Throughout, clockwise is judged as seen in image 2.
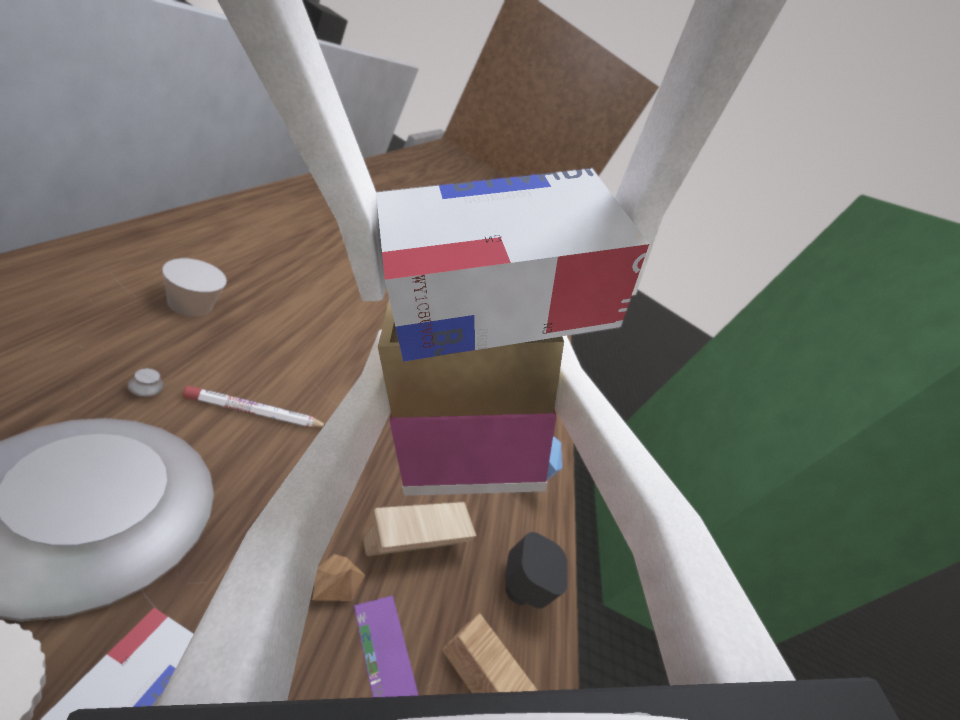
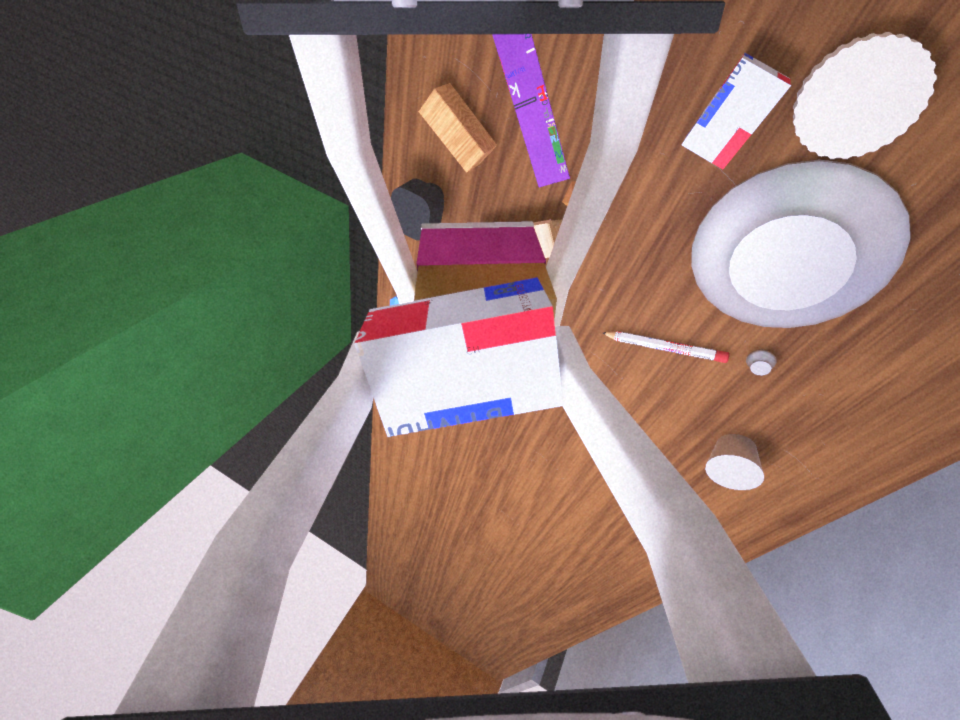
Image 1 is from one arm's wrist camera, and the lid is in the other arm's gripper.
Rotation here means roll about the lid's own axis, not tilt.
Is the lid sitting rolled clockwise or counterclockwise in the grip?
counterclockwise
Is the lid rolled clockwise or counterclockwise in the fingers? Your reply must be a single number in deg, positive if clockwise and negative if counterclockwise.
-9.8
